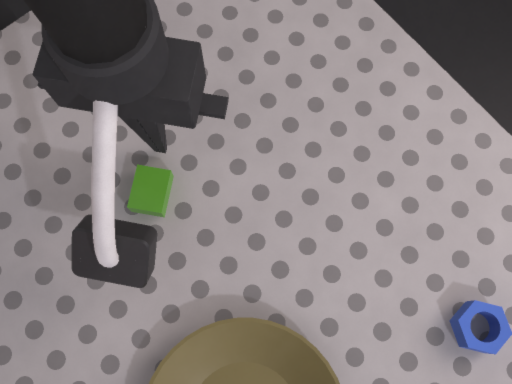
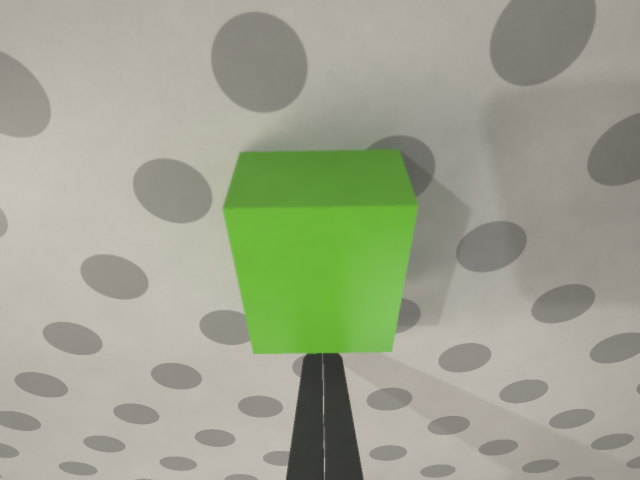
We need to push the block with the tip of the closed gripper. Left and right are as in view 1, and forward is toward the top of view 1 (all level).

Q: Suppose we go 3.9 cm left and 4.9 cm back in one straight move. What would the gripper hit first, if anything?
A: The block
